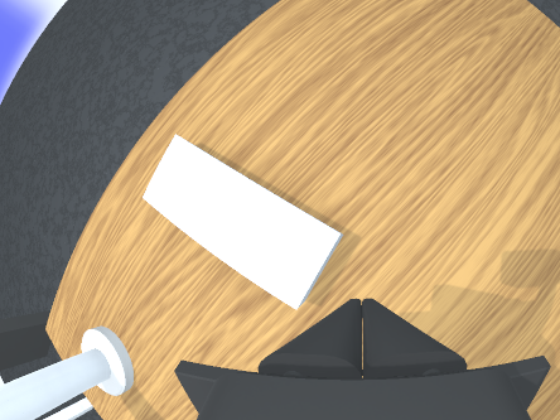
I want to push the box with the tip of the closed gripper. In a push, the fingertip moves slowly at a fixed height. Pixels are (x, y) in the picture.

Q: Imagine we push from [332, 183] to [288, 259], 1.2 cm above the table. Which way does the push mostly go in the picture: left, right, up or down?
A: down

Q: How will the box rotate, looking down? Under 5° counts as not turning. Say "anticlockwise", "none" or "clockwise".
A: clockwise
